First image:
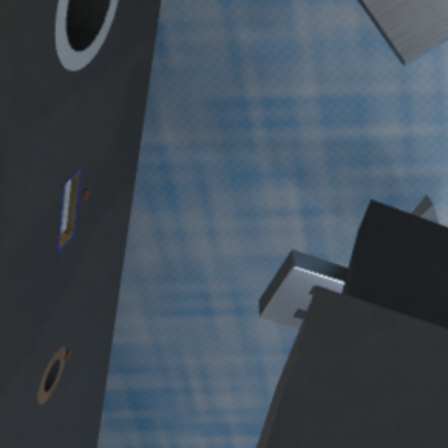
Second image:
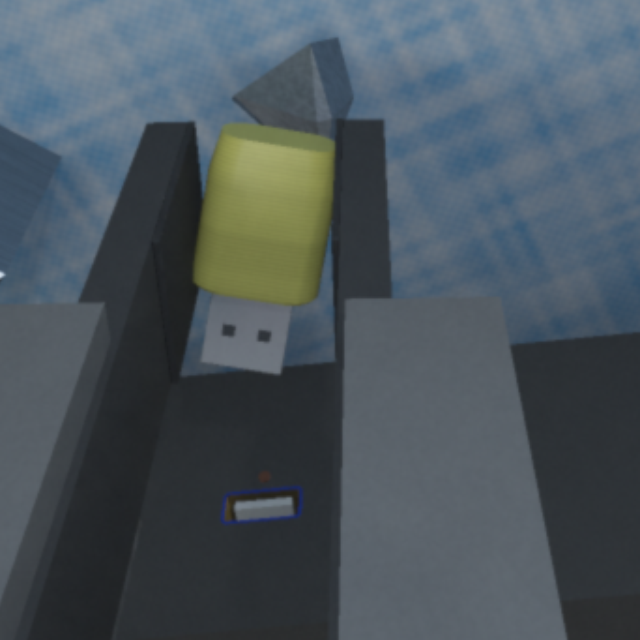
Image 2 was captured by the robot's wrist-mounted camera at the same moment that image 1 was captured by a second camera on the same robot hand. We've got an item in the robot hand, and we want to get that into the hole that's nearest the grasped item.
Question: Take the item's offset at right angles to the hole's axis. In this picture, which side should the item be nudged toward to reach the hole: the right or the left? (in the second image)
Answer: It should be nudged toward the left.

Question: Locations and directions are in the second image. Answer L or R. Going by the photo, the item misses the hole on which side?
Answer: R

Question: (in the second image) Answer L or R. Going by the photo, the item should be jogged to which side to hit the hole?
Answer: L

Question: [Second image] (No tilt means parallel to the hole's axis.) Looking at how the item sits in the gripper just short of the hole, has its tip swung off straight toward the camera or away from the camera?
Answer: Its tip has swung 13° toward the camera.

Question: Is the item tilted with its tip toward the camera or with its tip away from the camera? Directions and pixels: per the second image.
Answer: It's tilted 13° with its tip toward the camera.

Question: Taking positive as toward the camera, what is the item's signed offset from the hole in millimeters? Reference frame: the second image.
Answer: +2.8 mm

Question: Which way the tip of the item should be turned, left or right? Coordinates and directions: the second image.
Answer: It should be turned to the right.

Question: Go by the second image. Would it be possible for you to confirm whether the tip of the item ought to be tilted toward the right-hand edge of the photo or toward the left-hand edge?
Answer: It ought to be tilted toward the right-hand edge.

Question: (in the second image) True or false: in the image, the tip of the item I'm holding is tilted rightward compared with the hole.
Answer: False
